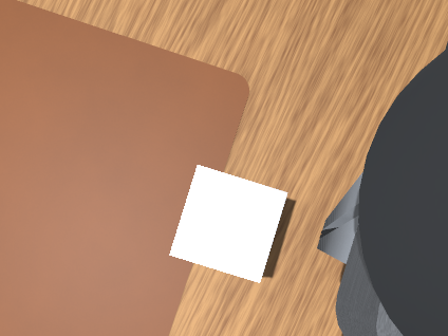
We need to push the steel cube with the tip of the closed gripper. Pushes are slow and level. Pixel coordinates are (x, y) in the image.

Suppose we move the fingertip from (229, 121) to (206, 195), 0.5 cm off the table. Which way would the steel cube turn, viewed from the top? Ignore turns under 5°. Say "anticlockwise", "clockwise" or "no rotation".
anticlockwise
